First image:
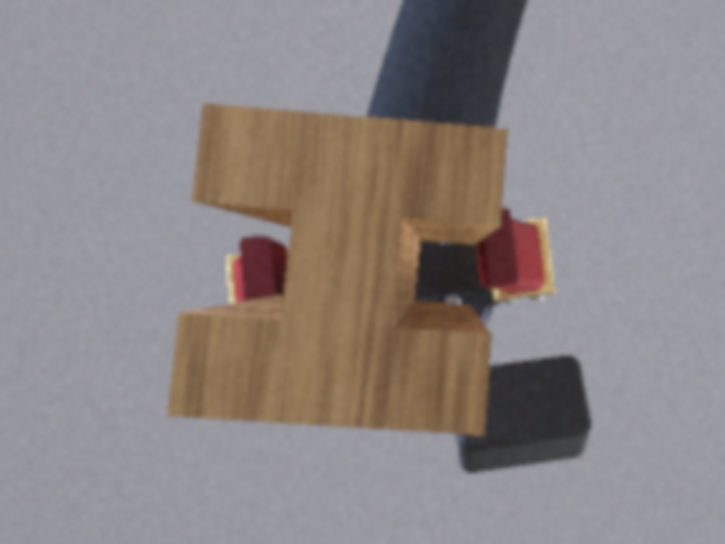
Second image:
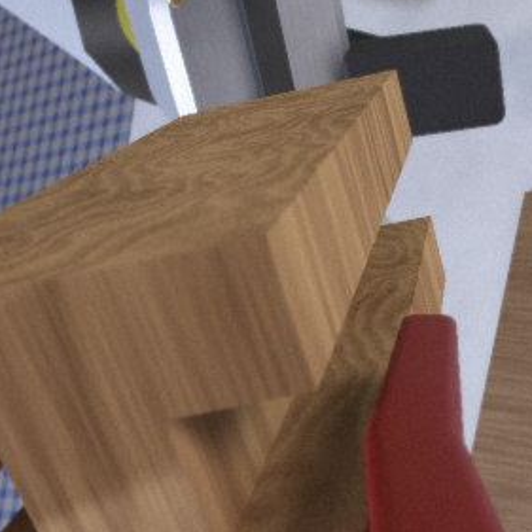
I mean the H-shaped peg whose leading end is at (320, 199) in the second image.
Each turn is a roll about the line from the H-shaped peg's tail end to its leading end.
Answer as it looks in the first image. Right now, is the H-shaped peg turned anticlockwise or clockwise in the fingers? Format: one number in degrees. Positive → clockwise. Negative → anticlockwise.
11

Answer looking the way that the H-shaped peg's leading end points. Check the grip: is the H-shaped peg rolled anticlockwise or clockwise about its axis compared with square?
Anticlockwise

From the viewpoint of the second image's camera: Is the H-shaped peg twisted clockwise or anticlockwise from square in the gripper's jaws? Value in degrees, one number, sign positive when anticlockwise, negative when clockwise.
11
